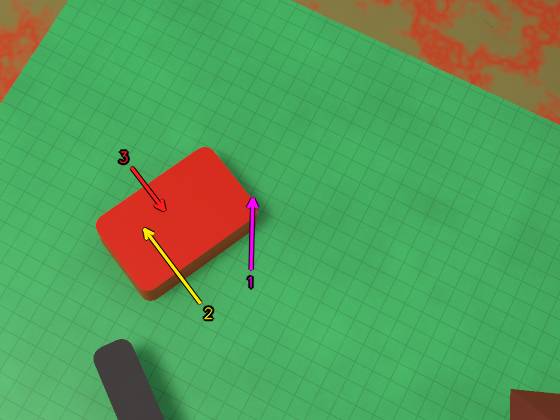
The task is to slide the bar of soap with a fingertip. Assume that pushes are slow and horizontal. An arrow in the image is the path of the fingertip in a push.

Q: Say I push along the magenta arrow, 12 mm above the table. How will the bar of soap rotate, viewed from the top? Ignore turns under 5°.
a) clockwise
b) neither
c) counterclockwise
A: c
